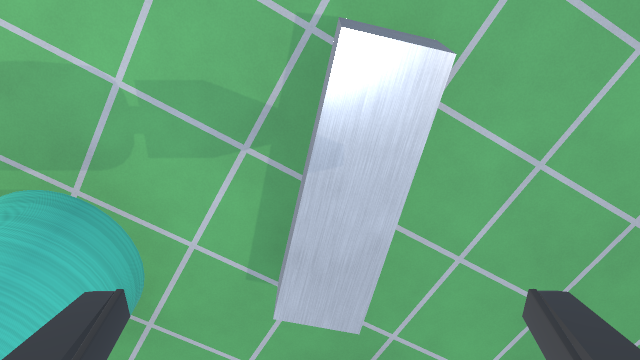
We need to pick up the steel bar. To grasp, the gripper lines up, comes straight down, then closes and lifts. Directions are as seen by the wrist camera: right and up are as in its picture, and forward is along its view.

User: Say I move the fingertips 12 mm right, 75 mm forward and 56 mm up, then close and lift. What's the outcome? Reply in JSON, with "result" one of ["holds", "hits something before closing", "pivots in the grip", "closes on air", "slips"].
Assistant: {"result": "pivots in the grip"}

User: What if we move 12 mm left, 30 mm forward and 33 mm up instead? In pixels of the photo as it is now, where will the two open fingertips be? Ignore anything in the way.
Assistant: [129, 160] and [436, 158]

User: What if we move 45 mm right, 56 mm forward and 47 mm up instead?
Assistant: [325, 124] and [582, 122]

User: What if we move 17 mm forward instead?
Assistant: [154, 284] and [493, 284]

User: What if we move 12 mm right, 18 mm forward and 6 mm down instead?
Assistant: [200, 305] and [539, 305]

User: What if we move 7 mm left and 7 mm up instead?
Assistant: [97, 272] and [493, 272]
